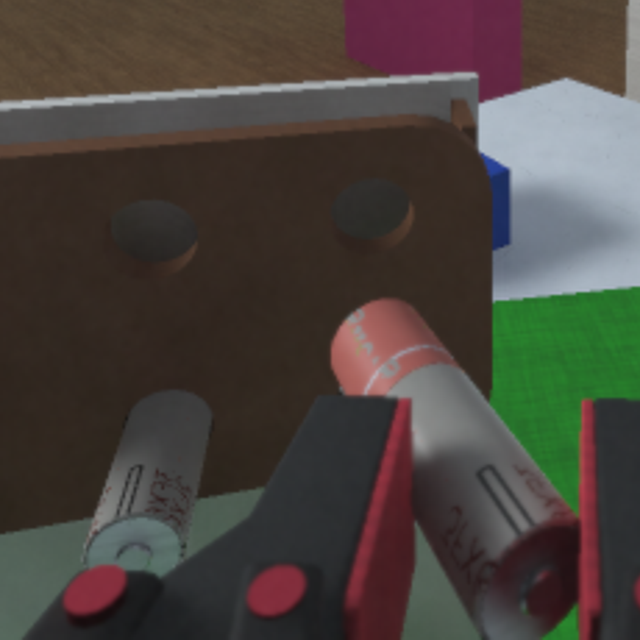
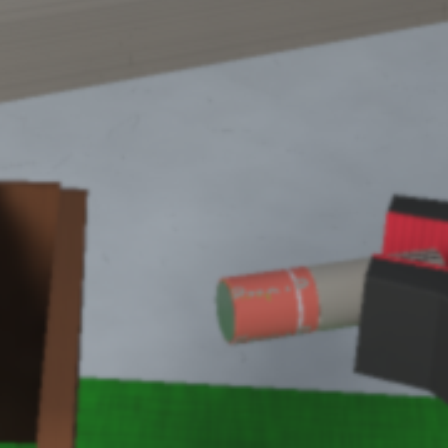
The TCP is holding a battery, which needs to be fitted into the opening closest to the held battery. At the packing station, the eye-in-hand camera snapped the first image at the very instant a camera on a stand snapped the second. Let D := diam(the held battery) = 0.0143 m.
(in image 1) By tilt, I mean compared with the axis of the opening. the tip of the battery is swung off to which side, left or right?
left
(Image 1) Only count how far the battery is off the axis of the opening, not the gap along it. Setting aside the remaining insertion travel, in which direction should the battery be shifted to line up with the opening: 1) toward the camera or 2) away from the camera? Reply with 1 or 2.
1
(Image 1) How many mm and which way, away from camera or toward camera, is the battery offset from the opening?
5.2 mm away from the camera.
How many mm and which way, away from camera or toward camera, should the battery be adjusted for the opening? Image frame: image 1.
5.2 mm toward the camera.
